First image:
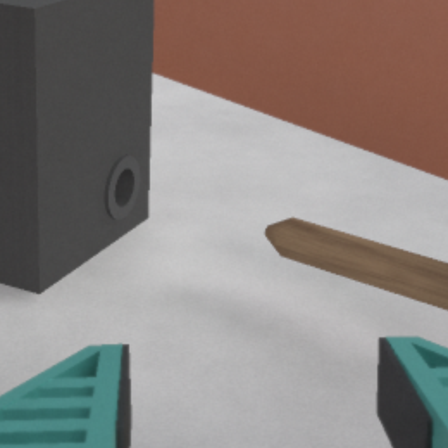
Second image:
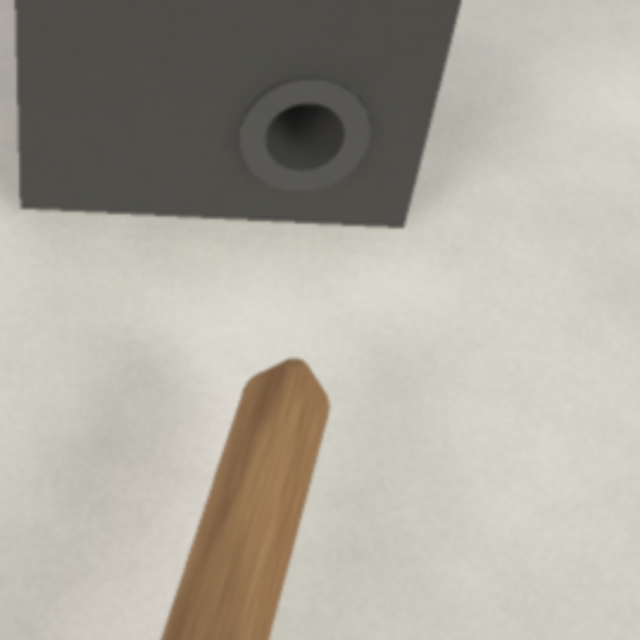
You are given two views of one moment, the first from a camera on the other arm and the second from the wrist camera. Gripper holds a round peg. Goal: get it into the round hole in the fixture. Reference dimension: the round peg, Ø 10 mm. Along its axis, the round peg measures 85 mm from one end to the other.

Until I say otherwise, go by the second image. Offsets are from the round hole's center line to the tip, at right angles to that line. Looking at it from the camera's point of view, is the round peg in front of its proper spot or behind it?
behind
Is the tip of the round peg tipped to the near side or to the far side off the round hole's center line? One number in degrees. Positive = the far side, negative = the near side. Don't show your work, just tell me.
4
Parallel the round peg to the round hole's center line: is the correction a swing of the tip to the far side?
No
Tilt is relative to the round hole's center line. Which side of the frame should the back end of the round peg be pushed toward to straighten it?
Right
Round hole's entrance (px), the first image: [124, 187]
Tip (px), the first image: [268, 231]
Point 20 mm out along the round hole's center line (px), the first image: [192, 202]
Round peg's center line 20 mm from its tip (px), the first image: [338, 252]
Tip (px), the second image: [295, 368]
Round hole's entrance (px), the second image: [304, 137]
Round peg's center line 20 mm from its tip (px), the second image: [259, 489]
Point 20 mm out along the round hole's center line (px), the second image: [310, 233]
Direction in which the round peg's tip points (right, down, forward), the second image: [0.30, -0.74, 0.61]
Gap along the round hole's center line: 42 mm
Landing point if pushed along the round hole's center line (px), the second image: [286, 149]
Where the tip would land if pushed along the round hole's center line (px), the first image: [120, 197]
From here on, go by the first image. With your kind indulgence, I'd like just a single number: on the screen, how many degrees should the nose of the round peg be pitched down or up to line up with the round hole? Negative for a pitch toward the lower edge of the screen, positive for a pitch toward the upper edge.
-4°
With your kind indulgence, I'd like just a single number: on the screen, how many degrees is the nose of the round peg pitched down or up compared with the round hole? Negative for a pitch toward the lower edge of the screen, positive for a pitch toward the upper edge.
+4°
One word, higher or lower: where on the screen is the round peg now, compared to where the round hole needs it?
lower
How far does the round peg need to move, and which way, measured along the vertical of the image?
3 mm toward the top
